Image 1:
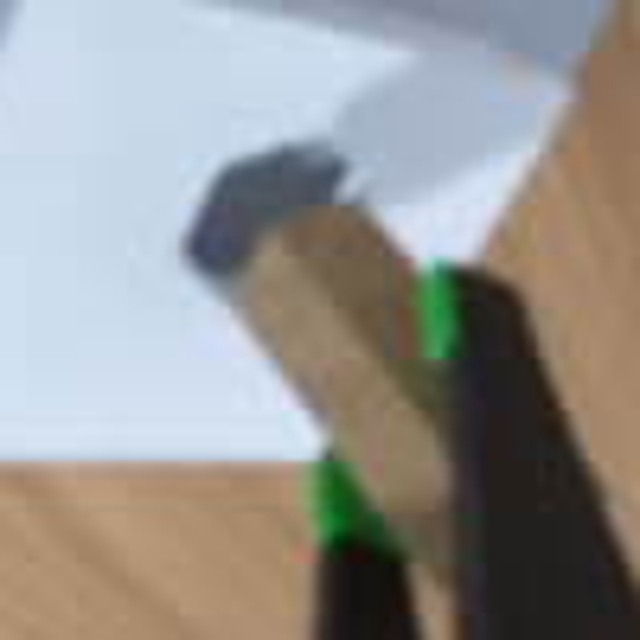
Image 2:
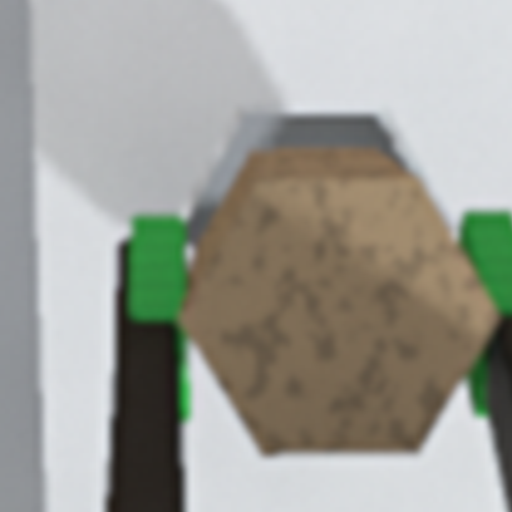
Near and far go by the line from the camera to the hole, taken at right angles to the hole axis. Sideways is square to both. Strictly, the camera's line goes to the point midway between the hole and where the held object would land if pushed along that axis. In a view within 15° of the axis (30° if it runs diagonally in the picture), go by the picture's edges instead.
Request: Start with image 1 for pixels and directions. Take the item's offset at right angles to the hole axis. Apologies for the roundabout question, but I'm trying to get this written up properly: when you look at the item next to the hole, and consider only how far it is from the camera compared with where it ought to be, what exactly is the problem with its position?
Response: It's too close to the camera
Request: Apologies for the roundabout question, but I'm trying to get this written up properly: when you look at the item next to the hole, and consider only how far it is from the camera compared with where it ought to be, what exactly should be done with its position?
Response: Move it farther from the camera
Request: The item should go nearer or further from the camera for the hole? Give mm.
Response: Further, 1.8 mm.
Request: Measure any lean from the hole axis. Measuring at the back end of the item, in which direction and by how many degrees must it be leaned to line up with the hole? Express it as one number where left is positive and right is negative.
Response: +1.9°
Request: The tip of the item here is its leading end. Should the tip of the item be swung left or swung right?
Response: It should be swung right.
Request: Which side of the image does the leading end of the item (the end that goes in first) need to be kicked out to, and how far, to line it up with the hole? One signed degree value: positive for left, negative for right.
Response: -1.9°
